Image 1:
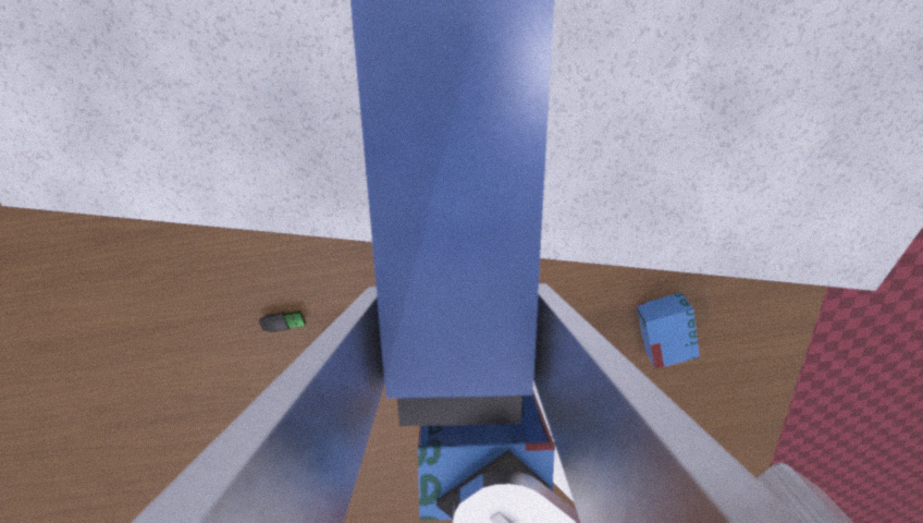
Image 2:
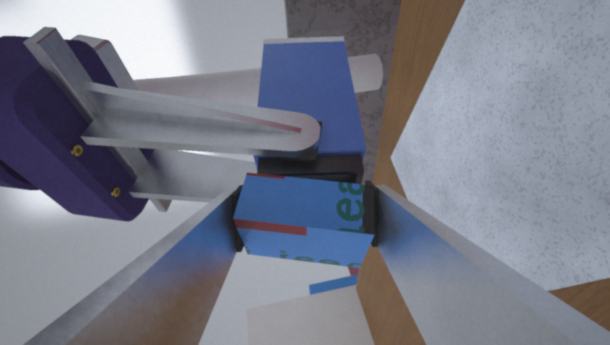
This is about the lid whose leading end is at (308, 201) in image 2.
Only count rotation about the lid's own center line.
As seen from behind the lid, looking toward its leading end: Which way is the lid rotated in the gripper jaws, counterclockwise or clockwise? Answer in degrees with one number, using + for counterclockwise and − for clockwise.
-1

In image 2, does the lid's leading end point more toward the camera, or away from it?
Away

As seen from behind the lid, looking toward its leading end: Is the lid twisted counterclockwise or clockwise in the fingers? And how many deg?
Clockwise, 1°
